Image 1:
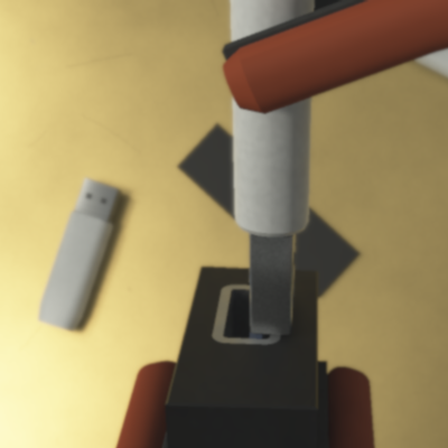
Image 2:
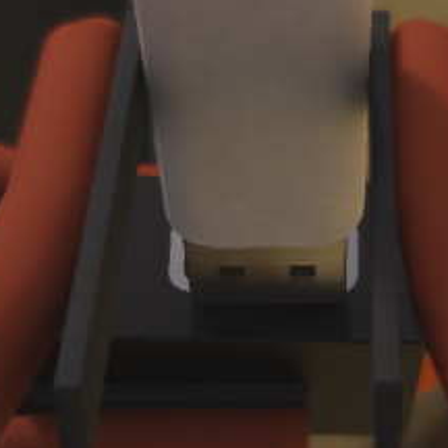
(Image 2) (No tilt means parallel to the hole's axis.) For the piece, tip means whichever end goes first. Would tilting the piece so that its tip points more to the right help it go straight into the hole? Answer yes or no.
no

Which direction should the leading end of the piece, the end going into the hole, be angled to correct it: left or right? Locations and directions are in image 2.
left

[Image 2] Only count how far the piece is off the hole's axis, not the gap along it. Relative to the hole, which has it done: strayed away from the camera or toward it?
toward
